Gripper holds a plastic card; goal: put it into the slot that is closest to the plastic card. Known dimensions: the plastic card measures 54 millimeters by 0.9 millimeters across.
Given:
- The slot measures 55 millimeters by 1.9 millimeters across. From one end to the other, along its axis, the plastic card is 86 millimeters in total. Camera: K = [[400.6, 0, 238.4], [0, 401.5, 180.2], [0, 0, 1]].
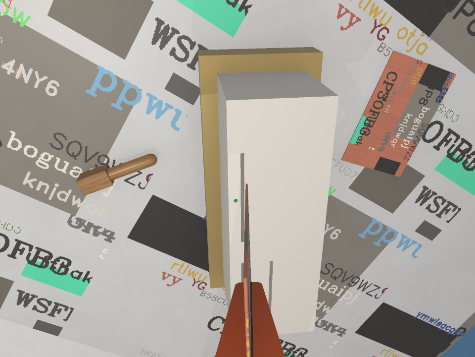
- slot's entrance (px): x=242, y=200
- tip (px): x=248, y=240
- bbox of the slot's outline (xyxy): [240, 153, 244, 241]
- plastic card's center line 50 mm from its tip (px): x=248, y=299
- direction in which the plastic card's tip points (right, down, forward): [0.02, -0.25, 0.97]
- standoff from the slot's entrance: 38.9 mm
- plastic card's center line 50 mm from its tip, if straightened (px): x=269, y=323
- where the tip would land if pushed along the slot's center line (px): x=238, y=199
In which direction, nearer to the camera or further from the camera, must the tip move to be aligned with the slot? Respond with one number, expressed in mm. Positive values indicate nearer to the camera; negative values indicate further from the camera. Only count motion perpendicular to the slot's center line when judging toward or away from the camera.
-1.0
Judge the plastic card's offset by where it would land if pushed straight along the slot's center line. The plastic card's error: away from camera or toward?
Toward the camera.
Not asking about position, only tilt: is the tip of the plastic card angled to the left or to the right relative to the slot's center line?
right
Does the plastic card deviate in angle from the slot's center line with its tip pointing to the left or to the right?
right
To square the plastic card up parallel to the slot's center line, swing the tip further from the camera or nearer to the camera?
nearer
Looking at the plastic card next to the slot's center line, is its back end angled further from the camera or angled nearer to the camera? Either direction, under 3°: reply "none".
nearer
